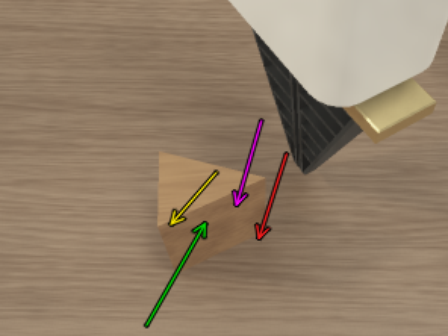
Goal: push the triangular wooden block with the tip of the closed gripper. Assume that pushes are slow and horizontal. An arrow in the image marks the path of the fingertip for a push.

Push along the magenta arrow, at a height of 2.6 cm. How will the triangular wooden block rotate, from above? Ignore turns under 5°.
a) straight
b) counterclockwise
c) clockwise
c
